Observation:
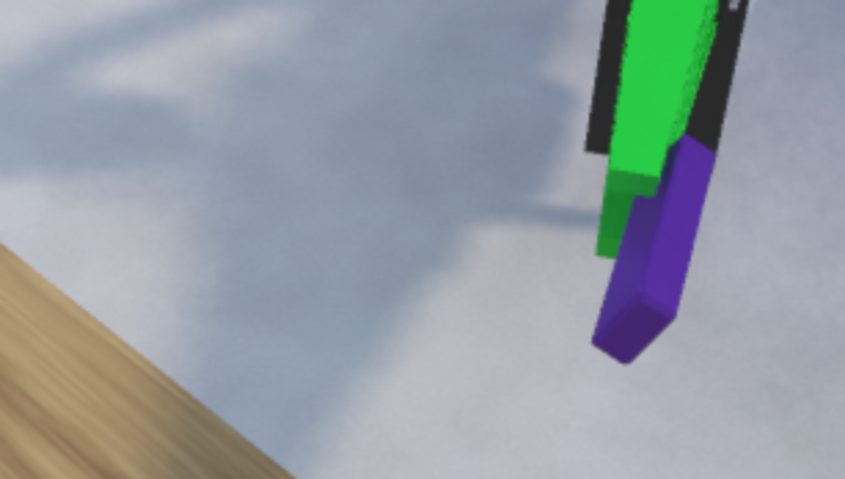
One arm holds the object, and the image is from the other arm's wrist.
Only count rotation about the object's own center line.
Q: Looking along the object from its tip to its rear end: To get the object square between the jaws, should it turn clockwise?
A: no
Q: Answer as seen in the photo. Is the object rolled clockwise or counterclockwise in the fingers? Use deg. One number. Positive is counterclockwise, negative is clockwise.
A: -26.9
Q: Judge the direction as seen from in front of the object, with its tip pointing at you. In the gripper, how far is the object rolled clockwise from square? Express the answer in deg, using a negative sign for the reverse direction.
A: 26.9
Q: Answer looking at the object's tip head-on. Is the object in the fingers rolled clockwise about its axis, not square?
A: yes
